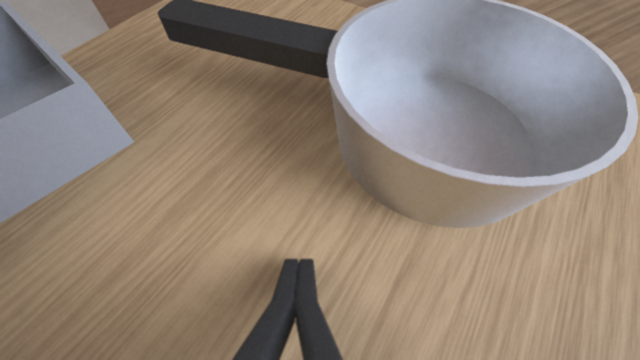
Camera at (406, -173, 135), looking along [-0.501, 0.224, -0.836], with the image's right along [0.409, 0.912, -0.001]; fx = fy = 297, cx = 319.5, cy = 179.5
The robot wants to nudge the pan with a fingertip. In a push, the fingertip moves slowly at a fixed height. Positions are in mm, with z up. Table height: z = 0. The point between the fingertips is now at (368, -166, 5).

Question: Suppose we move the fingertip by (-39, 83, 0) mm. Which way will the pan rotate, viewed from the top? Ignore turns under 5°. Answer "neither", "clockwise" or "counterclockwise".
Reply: neither
